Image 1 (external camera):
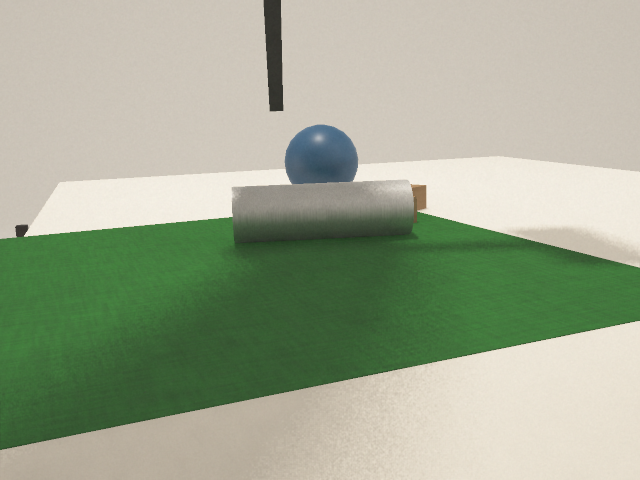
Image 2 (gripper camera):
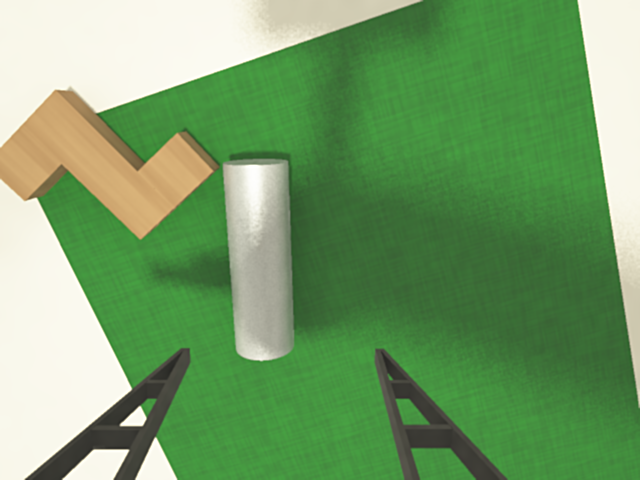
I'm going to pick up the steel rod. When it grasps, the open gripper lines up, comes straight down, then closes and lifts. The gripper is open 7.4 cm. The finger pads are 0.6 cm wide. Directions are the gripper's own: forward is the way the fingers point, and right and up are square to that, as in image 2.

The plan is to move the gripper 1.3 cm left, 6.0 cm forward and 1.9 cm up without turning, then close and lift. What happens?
It's held firmly, and lifts cleanly.

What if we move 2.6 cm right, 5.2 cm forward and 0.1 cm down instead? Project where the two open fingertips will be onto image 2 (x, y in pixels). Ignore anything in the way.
(267, 304) and (411, 305)

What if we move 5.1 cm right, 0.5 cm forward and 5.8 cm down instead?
(315, 466) and (479, 465)

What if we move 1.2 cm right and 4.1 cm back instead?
(197, 421) and (431, 420)
